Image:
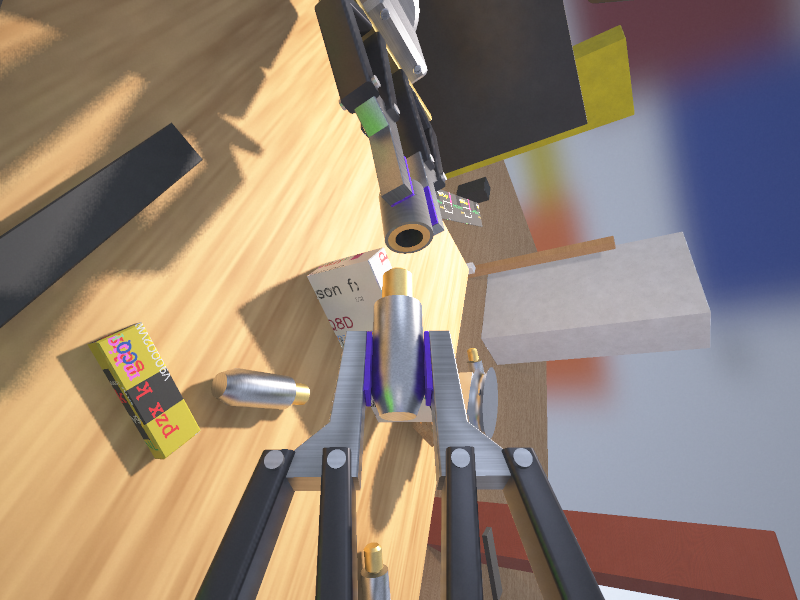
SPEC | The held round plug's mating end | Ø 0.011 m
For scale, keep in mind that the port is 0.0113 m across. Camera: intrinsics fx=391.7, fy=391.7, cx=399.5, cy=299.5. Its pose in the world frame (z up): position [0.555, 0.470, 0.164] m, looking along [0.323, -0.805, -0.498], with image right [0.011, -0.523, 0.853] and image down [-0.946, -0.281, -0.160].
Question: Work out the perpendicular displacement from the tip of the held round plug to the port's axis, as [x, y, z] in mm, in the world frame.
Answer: [-0.2, -8.6, 3.1]
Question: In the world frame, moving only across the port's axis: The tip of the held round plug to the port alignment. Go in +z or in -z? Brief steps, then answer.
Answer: Move right ≈ 6.5 mm, along [0.16, -0.45, 0.88]
Move away from the camera ≈ 6.4 mm, along [-0.19, -0.89, -0.42]
z: 6.5 × 0.88 + 6.4 × -0.42 = 3.0 mm
Answer: +z
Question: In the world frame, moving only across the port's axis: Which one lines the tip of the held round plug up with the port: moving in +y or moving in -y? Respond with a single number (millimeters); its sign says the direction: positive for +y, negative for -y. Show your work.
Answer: Move right ≈ 6.5 mm, along [0.16, -0.45, 0.88]
Move away from the camera ≈ 6.4 mm, along [-0.19, -0.89, -0.42]
y: 6.5 × -0.45 + 6.4 × -0.89 = -8.6 mm
Answer: -8.6
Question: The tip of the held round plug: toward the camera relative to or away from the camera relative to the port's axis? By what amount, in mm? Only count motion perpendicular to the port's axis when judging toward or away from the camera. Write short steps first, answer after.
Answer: Leading end at (397, 273), port at (409, 238)
Gap along the axis ≈ 20.2 mm
Pushed straight in, it lands at (391, 230)
Its miss has a component of 10.5 px toward the camera
Scale that way ≈ 1.65 px/mm
Offset = 10.5 / 1.65 = 6.4 mm
Answer: 6.4 mm toward
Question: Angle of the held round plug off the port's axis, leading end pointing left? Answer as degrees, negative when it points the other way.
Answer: -7
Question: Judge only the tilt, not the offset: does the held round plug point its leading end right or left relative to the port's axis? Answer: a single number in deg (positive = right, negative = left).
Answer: +7
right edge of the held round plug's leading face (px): (408, 272)
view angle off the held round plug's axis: 56°
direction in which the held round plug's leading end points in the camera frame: [-0.01, -0.86, 0.51]
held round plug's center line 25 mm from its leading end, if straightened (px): (407, 335)
